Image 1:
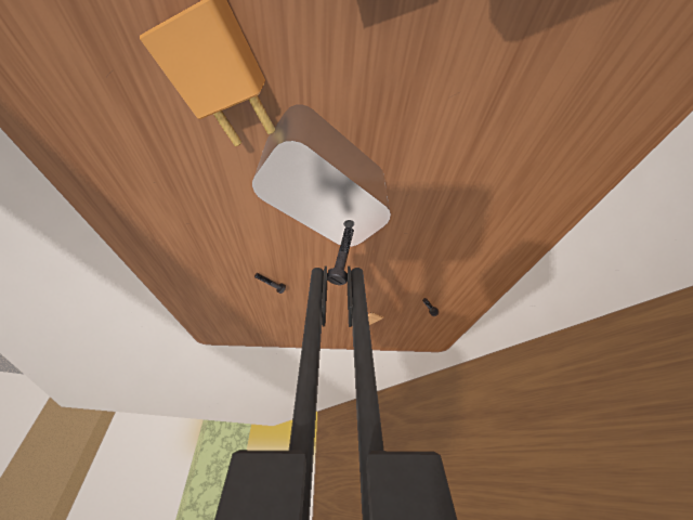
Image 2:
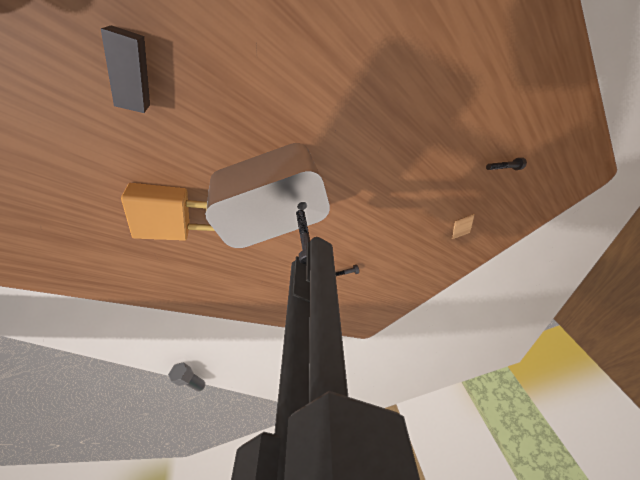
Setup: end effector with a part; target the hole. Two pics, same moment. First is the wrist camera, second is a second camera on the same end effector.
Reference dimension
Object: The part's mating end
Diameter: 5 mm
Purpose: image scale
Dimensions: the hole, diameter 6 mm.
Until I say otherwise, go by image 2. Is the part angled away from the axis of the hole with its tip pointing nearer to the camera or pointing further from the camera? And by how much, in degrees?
nearer, 13 deg
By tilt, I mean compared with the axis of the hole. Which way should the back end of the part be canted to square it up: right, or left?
It should be canted right.
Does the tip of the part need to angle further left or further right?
Further left
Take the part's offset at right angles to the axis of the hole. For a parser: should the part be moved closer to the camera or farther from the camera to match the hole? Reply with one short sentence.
It should be moved farther from the camera.
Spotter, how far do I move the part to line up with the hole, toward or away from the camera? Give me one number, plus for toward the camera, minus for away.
-2.1 mm
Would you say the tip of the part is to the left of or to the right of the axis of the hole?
left
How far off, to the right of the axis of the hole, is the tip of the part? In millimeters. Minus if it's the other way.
-2.1
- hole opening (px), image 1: [349, 223]
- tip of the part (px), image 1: [349, 229]
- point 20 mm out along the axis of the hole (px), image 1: [349, 252]
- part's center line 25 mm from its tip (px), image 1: [338, 271]
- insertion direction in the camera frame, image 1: [0.01, -0.78, 0.62]
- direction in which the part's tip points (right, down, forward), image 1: [0.22, -0.82, 0.52]
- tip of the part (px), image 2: [300, 212]
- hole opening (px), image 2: [302, 206]
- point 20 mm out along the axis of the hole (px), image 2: [309, 229]
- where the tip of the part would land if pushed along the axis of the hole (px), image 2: [297, 204]
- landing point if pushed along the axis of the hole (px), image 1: [349, 219]
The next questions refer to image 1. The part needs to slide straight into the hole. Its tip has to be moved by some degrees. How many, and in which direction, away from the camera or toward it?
5 degrees, away from the camera.
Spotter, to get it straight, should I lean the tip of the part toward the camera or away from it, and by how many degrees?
Away from the camera, 5°
